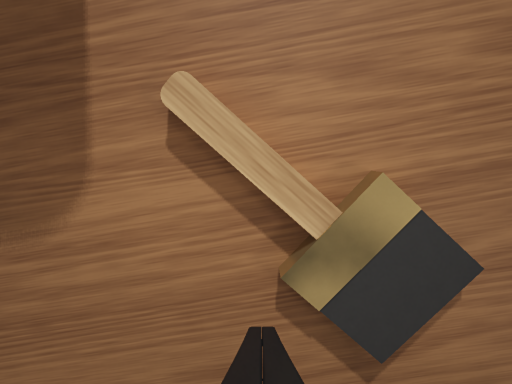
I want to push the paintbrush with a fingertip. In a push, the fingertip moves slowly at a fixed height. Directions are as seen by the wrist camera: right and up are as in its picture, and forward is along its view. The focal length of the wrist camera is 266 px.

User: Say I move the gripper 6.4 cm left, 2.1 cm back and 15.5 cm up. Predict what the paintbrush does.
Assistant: It slides along with almost no turn.

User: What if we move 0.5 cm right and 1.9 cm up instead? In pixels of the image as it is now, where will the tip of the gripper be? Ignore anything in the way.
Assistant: (271, 293)
